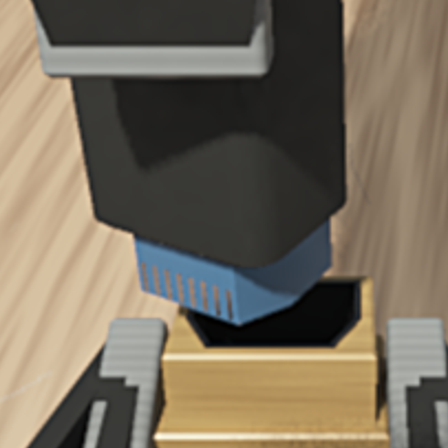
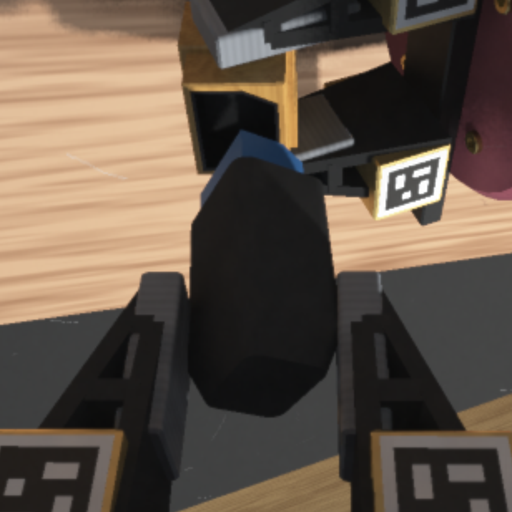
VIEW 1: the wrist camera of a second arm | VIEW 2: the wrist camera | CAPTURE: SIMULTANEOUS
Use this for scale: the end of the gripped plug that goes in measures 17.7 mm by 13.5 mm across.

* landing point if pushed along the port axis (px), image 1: [231, 325]
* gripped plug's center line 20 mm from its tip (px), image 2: [258, 258]
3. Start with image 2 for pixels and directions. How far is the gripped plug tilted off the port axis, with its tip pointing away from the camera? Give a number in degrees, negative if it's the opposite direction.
0
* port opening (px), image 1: [274, 312]
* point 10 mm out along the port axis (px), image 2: [234, 171]
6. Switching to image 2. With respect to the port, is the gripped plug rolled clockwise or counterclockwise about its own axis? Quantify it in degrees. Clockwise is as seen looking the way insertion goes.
30° clockwise
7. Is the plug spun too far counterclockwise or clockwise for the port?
Clockwise
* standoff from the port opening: 6 mm
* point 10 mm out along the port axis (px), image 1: [271, 231]
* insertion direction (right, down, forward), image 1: [0.00, 0.89, 0.46]
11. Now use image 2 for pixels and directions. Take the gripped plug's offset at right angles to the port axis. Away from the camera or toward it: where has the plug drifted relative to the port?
Away from it
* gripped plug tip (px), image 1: [228, 277]
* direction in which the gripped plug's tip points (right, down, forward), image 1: [0.02, 0.85, 0.53]
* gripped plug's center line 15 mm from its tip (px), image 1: [215, 148]
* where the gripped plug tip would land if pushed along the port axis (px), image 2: [255, 150]
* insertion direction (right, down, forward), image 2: [0.02, -0.77, 0.64]
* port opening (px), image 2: [238, 132]
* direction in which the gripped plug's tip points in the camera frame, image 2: [-0.06, -0.78, 0.63]
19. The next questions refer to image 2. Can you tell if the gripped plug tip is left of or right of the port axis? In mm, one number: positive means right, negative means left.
3
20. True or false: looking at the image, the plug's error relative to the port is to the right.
True
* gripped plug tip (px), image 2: [253, 172]
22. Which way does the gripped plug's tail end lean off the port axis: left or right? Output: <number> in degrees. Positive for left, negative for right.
-5
